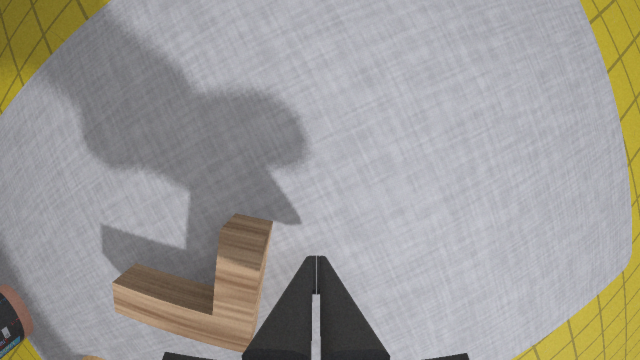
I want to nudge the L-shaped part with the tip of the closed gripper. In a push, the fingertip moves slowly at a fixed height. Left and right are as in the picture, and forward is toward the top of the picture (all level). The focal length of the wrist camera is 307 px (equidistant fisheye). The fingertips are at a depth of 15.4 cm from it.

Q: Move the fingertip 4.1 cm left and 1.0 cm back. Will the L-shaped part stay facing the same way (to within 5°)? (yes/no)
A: no
